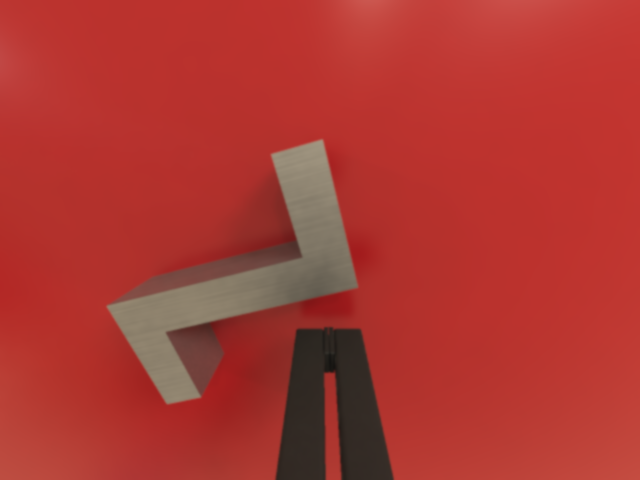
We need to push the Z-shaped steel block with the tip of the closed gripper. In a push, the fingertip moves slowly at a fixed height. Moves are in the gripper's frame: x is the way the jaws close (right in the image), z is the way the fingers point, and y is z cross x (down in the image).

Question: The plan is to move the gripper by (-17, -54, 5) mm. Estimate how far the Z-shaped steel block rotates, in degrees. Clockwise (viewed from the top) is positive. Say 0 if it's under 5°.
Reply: -28

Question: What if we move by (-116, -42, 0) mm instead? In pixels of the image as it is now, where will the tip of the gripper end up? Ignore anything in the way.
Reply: (66, 263)

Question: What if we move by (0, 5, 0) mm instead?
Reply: (328, 343)
